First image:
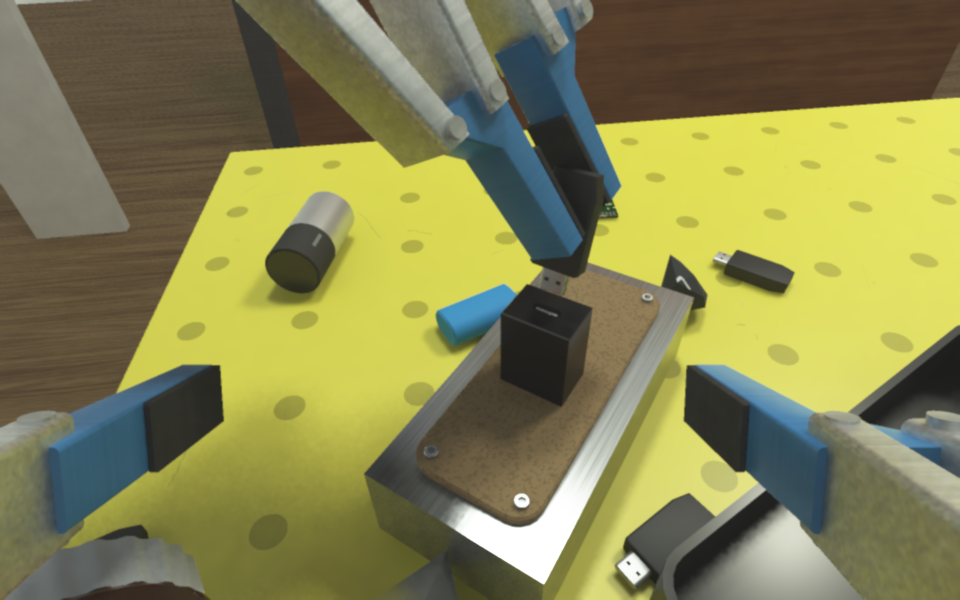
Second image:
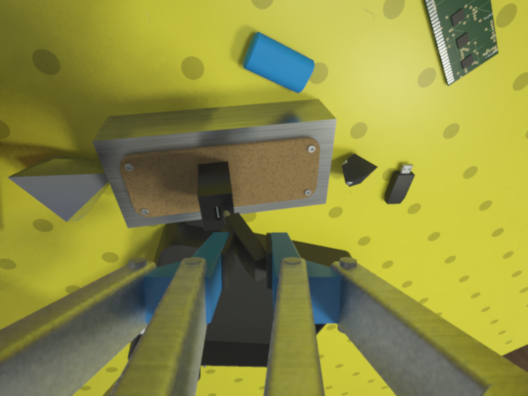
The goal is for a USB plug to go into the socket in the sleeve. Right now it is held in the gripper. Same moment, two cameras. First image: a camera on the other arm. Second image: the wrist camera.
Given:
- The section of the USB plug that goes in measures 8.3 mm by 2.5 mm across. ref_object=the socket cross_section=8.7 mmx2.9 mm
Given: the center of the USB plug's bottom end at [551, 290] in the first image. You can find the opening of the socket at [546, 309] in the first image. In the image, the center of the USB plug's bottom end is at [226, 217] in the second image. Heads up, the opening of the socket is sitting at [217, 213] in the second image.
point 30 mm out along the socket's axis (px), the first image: [553, 219]
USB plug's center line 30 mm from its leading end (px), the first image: [575, 186]
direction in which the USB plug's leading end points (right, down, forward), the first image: [-0.16, 0.90, 0.41]
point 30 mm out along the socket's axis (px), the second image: [220, 262]
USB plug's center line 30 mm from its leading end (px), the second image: [256, 261]
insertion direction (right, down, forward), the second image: [-0.16, -0.60, 0.79]
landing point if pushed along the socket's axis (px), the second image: [225, 211]
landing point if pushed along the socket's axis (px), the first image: [550, 301]
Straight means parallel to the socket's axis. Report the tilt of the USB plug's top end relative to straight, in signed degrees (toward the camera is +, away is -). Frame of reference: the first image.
-17.5°
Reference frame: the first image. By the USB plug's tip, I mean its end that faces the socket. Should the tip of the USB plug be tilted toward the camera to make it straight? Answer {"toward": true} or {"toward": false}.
{"toward": false}
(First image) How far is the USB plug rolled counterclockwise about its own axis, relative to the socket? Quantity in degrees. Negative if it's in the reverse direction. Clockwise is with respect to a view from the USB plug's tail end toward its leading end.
-1.4
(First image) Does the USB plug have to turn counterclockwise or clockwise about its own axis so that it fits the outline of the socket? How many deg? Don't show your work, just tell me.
counterclockwise, 1.4°
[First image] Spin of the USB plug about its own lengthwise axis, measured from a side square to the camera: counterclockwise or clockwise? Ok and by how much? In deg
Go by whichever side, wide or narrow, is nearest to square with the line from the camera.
clockwise, 20.9°
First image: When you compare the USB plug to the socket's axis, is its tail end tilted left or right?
right
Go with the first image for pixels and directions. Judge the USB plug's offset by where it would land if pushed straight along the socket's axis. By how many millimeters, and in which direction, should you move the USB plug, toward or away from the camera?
4 mm toward the camera
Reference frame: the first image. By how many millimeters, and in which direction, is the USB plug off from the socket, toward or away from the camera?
4 mm away from the camera
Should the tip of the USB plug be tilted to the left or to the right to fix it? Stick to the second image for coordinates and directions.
The tip should be tilted to the right.
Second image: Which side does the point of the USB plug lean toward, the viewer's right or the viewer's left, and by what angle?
The viewer's left, 19.2°
